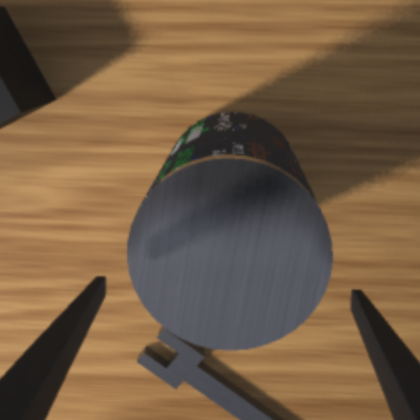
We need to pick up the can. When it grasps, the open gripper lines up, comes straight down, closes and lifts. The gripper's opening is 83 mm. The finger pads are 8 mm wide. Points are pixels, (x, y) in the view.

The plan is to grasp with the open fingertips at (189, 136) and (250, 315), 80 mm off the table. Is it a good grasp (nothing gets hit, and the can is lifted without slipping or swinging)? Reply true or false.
true
